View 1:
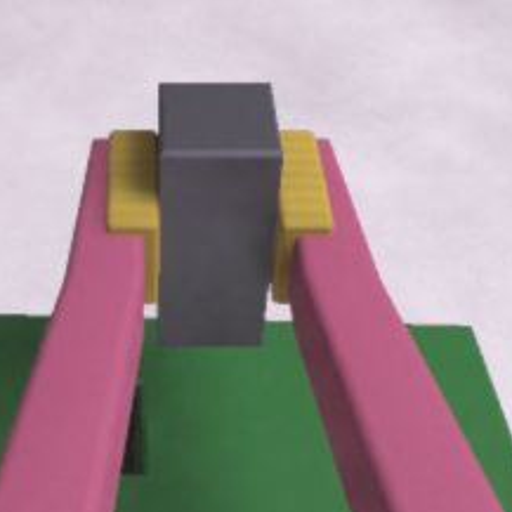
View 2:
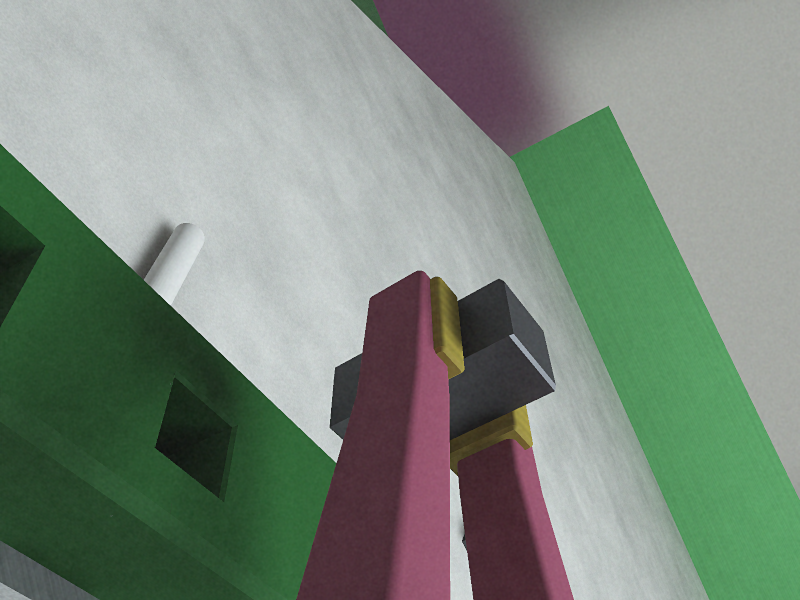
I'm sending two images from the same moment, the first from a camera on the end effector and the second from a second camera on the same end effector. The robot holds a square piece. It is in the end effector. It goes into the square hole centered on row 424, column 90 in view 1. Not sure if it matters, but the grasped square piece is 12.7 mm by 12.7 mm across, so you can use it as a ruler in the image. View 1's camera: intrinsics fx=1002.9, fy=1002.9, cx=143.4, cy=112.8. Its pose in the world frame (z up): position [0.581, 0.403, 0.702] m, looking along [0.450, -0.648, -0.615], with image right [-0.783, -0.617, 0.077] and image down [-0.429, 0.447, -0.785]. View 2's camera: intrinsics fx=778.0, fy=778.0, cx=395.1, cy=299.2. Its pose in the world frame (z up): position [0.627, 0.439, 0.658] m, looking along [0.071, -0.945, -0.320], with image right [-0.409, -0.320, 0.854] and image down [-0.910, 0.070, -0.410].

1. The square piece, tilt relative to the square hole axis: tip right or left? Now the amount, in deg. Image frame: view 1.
right, 4°

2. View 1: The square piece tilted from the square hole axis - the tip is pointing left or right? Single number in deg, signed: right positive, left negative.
+4

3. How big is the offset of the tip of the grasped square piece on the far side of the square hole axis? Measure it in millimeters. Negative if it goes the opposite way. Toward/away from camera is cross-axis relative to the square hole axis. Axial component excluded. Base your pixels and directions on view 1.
+6.0

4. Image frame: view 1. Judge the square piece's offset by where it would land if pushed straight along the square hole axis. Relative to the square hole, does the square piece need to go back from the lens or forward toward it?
Forward toward the lens, 6.0 mm.

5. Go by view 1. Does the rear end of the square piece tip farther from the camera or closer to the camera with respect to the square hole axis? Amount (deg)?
closer, 1°

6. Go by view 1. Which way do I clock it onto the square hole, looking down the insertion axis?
Counterclockwise

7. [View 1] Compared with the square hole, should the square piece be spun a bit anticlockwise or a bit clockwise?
anticlockwise

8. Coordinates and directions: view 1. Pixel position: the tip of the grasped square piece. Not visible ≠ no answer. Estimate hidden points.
(206, 309)

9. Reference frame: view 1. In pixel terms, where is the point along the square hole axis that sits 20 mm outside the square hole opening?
(98, 327)

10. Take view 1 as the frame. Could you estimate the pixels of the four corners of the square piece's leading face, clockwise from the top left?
(160, 274), (249, 274), (257, 346), (161, 346)

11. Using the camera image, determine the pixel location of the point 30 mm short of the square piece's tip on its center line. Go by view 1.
(217, 124)

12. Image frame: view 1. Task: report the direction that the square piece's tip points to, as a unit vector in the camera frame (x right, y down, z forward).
[0.00, 0.79, 0.62]

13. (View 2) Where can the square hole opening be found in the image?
(199, 435)

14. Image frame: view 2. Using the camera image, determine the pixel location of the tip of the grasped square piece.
(355, 420)

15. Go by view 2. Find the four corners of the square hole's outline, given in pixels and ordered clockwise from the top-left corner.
(177, 375), (234, 425), (222, 496), (158, 446)

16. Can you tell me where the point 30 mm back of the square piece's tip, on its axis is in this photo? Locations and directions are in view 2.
(521, 336)

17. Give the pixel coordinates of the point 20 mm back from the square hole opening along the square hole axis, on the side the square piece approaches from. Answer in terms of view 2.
(307, 385)

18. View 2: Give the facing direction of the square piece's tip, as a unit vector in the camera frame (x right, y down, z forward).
[-0.81, 0.46, 0.36]

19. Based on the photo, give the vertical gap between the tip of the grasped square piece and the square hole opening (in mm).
19.0 mm

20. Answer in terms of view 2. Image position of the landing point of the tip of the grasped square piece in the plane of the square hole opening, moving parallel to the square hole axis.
(259, 461)

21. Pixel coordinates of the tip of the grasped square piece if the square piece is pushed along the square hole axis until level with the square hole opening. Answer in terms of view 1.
(191, 400)
